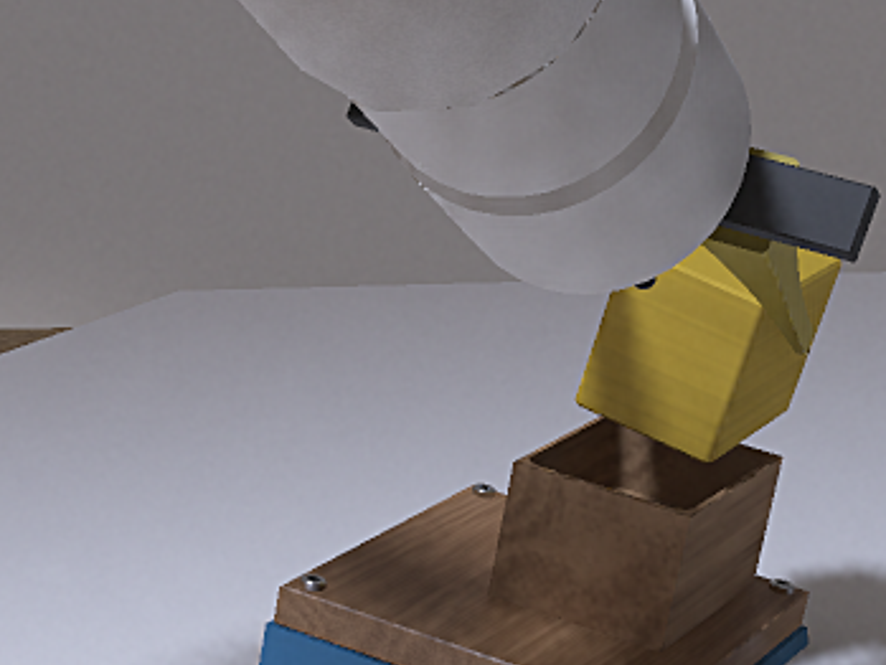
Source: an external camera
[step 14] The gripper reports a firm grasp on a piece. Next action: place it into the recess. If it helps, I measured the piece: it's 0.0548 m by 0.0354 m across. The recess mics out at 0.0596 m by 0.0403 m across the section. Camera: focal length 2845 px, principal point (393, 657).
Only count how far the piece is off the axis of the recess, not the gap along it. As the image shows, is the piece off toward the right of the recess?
Yes
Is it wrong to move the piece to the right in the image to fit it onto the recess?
Yes
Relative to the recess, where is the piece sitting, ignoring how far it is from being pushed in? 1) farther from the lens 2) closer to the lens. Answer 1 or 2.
1
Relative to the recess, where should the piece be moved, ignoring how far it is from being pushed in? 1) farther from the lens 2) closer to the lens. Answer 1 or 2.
2
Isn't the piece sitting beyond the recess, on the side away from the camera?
Yes
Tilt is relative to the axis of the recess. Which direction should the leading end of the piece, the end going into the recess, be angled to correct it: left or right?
right
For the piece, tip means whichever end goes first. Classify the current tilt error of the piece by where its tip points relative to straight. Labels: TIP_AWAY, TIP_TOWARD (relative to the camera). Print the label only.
TIP_AWAY
